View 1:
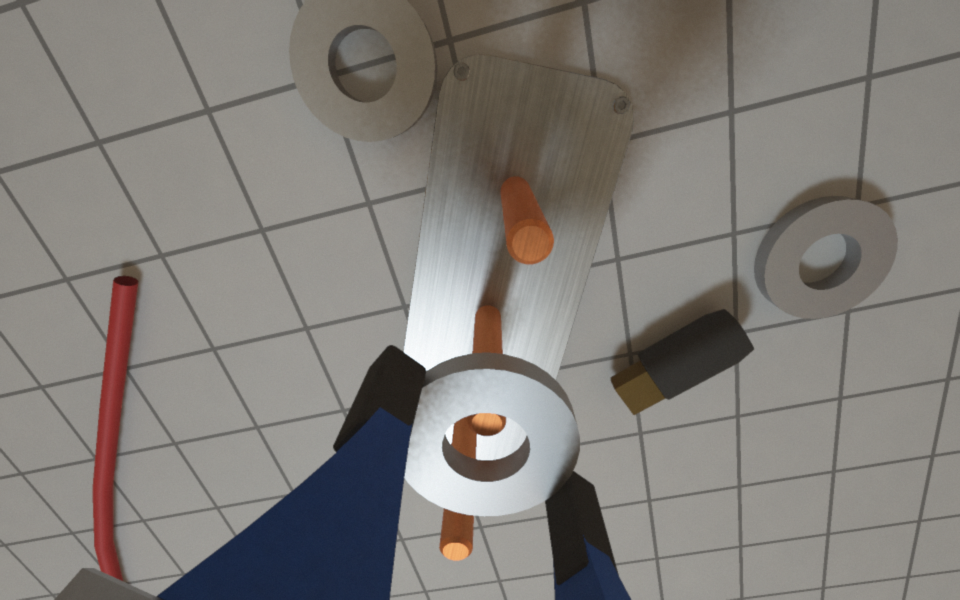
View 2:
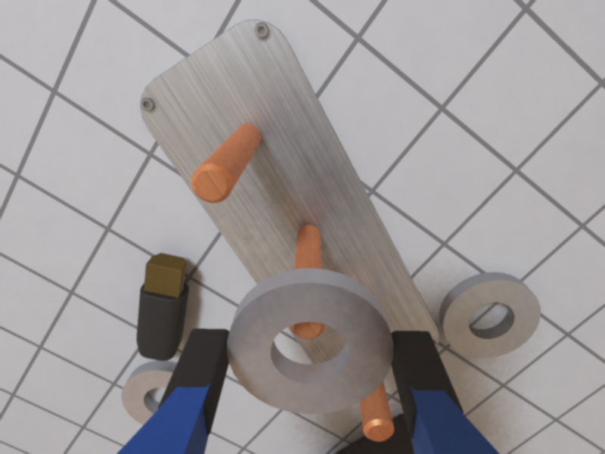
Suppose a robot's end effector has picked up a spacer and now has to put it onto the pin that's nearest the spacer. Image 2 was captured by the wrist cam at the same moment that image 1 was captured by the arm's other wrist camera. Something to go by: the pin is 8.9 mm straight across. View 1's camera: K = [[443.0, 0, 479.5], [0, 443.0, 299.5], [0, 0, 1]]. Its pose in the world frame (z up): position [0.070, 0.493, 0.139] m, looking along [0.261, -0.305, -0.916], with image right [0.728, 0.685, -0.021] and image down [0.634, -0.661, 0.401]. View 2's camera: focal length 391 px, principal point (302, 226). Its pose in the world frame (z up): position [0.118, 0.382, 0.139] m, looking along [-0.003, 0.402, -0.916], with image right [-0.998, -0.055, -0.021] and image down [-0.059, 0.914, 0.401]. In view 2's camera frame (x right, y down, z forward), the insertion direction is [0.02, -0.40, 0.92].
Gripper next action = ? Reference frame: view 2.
It's lined up and straight, so guide it straight on.
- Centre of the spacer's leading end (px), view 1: (486, 428)
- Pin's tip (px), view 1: (486, 424)
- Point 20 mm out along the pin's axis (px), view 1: (486, 495)
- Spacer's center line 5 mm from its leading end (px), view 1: (485, 444)
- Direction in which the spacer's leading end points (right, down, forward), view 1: [0.02, -0.40, 0.92]
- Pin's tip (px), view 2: (307, 327)
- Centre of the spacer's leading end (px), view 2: (309, 335)
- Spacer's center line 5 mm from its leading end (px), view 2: (309, 349)
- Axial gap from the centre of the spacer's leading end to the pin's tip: 2.4 mm
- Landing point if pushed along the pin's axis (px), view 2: (309, 329)
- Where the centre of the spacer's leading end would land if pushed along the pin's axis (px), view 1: (486, 420)
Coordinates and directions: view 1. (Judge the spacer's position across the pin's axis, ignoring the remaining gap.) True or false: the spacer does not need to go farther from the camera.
False
